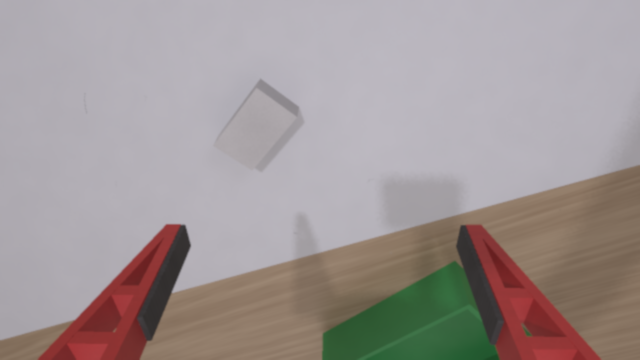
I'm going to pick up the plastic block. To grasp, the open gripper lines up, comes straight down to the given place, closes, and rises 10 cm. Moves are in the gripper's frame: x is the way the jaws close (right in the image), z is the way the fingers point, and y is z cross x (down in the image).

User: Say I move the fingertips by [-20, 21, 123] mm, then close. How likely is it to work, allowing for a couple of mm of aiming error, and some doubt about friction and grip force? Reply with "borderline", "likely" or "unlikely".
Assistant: borderline

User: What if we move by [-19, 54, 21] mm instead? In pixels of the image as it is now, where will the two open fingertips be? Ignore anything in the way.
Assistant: [184, 294] and [380, 295]

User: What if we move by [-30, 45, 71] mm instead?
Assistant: [189, 208] and [352, 208]

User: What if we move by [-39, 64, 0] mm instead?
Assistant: [127, 351] and [335, 353]

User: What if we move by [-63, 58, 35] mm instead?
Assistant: [104, 276] and [283, 277]

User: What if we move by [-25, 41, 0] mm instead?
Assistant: [145, 315] and [371, 317]

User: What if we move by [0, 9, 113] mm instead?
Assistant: [250, 112] and [405, 110]

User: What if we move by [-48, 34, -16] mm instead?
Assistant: [58, 340] and [308, 343]
